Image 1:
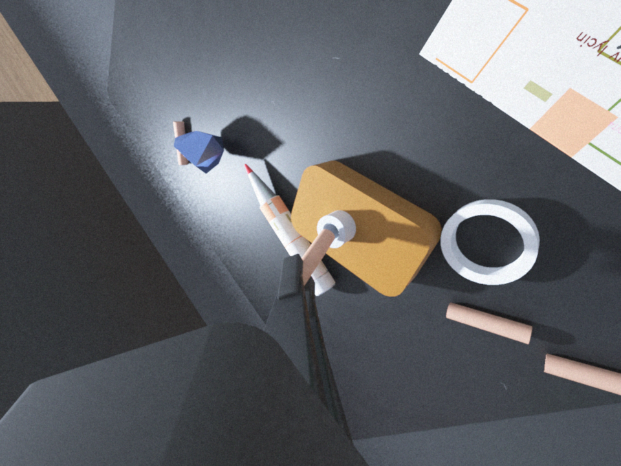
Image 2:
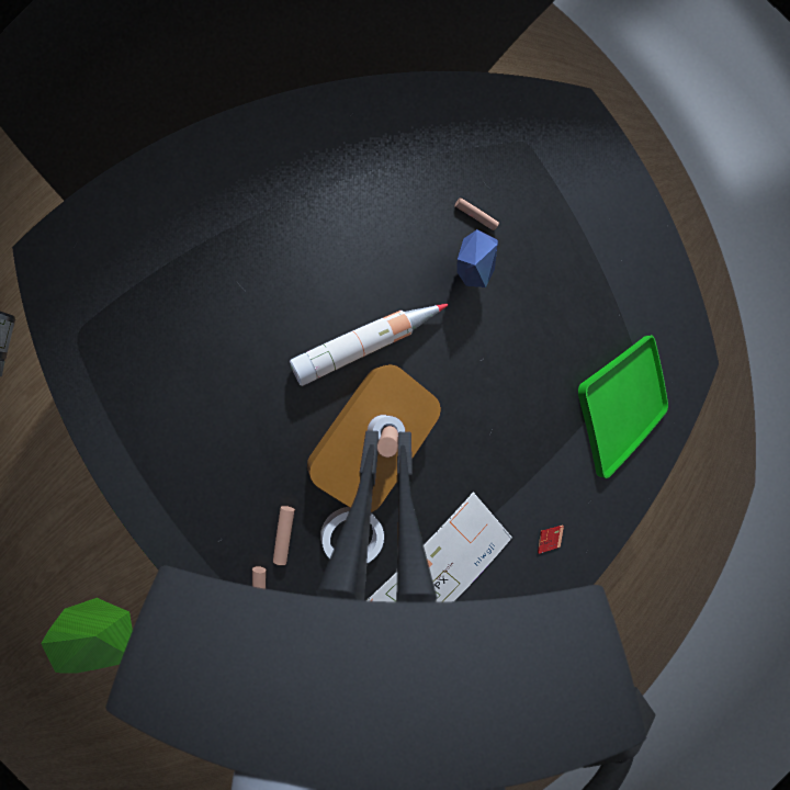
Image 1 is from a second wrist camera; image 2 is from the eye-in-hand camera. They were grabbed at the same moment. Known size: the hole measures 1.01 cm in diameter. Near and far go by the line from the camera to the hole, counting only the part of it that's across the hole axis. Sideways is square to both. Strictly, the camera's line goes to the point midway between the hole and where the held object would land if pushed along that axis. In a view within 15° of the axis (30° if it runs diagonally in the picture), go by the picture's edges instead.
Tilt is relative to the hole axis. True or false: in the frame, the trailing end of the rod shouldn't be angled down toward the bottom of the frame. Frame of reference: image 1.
True

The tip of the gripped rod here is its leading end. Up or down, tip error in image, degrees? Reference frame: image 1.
Up 19°
